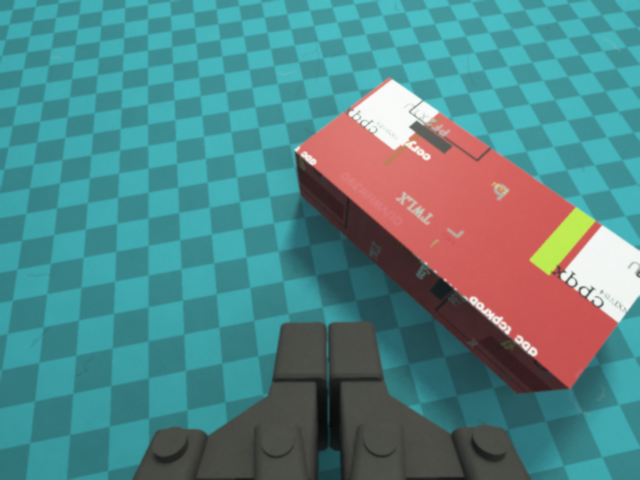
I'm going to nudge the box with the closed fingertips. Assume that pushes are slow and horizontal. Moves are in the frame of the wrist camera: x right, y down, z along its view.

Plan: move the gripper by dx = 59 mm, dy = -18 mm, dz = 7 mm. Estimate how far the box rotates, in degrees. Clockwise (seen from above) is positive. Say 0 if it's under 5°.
-39

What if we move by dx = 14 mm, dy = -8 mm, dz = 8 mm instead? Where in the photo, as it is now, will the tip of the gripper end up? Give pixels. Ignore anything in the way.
[384, 315]

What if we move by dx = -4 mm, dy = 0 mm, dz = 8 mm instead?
[309, 347]

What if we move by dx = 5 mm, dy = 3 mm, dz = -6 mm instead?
[353, 382]

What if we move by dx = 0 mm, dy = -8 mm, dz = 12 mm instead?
[326, 311]

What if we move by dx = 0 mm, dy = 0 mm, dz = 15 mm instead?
[326, 340]

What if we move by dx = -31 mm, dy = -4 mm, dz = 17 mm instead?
[208, 321]

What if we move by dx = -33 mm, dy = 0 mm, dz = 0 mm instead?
[177, 358]
